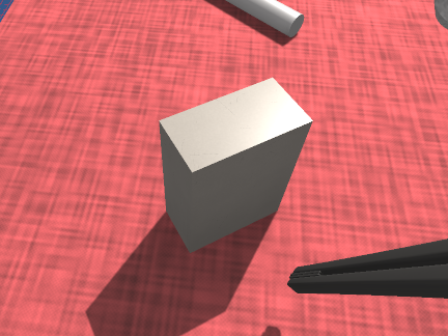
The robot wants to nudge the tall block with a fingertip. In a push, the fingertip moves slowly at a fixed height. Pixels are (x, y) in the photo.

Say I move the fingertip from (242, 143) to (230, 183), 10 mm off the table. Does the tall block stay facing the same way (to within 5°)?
No.
